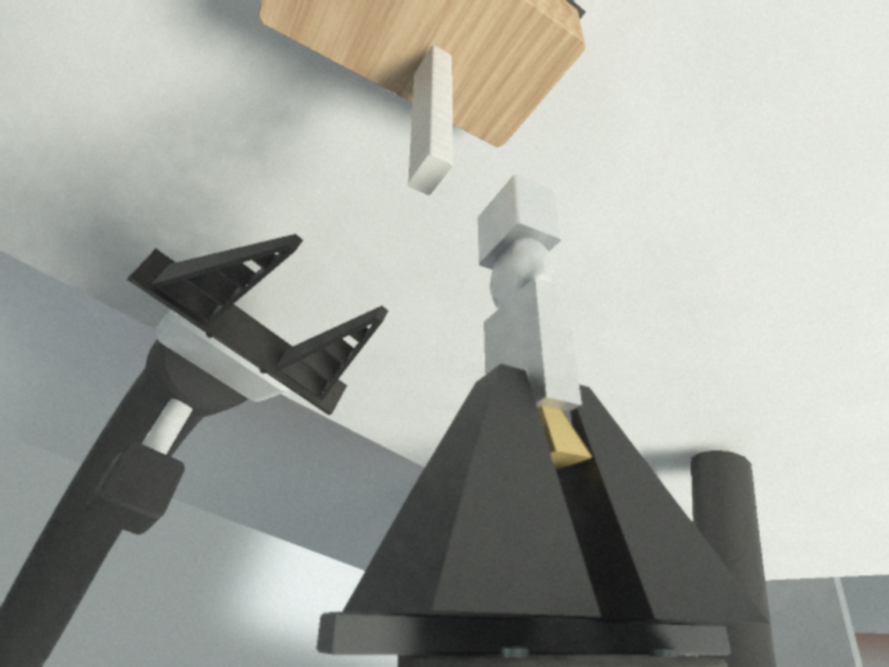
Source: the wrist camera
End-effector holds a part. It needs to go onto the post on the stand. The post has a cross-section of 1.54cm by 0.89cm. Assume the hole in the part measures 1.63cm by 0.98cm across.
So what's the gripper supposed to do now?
Twist the part 4° clockwise, as seen from its tail end. Shift the part 26.8 mm left and 2.0 mm toward the camera. Then push it straight on.
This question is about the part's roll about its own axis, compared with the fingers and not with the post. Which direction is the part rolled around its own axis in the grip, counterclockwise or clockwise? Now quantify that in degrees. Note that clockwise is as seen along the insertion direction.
0°
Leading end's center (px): [514, 205]
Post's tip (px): [429, 175]
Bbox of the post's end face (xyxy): [406, 153, 453, 196]
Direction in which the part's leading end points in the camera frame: [0.01, -0.87, 0.49]
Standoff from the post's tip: 12.7 mm
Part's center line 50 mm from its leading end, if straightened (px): [527, 343]
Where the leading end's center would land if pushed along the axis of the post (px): [512, 176]
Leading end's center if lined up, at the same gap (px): [428, 204]
